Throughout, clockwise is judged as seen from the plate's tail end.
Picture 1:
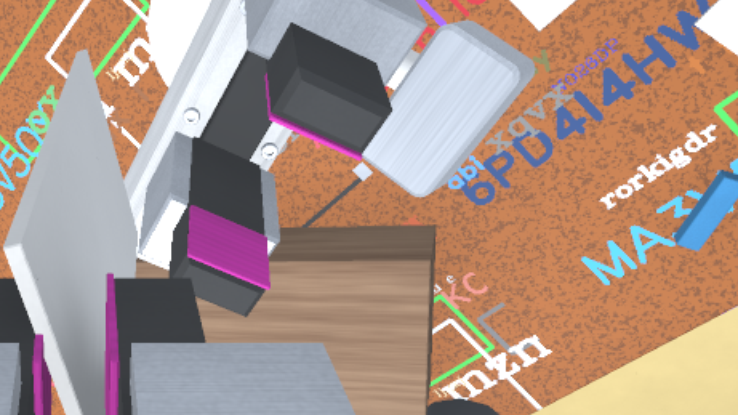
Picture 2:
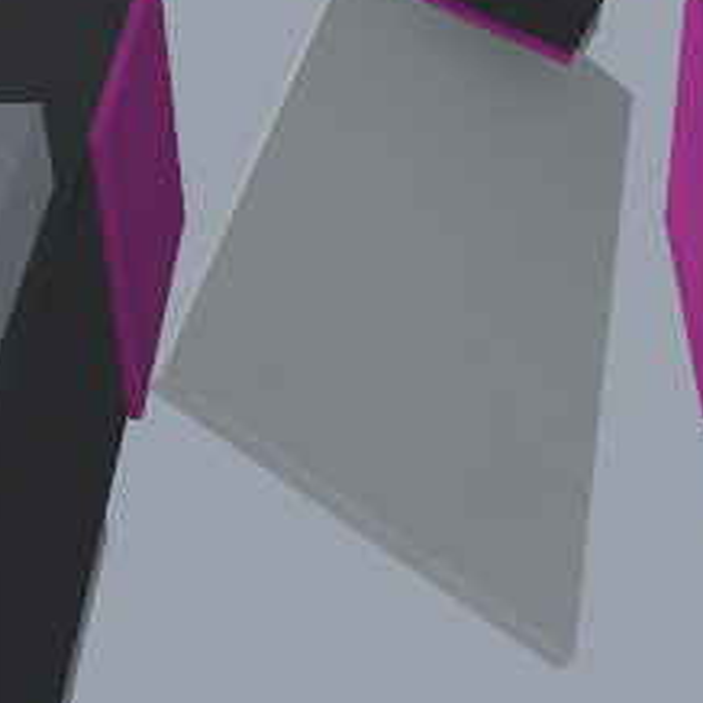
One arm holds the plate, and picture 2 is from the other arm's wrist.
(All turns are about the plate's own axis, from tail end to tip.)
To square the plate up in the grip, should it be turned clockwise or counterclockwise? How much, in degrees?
16 degrees clockwise
